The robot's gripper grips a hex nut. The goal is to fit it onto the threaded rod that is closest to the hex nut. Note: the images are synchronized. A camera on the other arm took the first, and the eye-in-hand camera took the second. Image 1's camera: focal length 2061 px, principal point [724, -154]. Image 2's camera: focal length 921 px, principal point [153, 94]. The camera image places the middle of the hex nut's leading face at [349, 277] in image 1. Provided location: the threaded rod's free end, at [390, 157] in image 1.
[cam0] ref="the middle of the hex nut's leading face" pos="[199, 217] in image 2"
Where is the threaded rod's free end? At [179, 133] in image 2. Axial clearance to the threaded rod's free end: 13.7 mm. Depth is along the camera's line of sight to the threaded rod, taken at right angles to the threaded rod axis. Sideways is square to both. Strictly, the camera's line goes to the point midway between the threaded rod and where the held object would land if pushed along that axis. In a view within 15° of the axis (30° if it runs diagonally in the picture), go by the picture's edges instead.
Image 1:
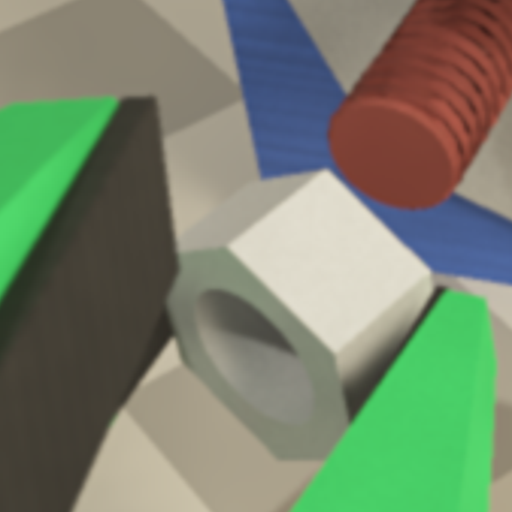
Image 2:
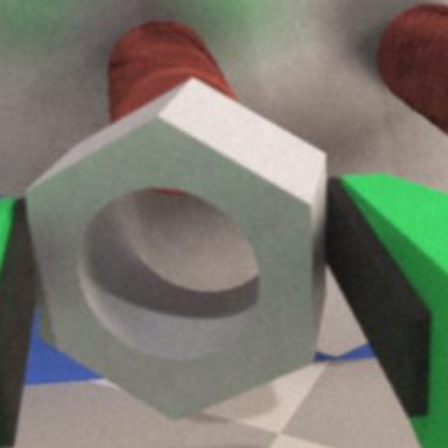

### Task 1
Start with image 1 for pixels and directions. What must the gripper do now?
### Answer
Tilt the hex nut's back end 16° right and 11° toward the camera, pivoting on its leading end. Move the hex nut 3 mm left and 4 mm toward the camera. Then guide it straight on.

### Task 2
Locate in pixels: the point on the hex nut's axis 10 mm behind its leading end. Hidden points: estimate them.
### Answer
[279, 335]

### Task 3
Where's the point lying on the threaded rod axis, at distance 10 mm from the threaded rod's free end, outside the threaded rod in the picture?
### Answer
[351, 217]

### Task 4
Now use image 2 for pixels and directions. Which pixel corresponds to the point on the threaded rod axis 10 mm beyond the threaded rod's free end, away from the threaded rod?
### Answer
[187, 160]

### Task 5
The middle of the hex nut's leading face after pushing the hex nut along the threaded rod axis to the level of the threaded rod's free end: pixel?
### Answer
[186, 173]

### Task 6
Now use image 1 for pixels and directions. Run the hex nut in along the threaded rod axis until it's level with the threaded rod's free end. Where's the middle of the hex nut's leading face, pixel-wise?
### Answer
[402, 193]

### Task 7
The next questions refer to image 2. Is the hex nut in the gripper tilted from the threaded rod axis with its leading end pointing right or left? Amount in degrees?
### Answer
18° right
